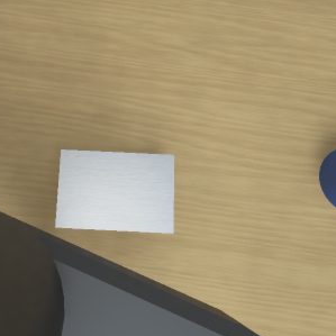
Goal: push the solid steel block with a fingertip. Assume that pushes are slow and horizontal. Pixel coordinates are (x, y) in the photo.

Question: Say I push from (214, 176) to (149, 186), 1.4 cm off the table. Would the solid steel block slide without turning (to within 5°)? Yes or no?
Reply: Yes
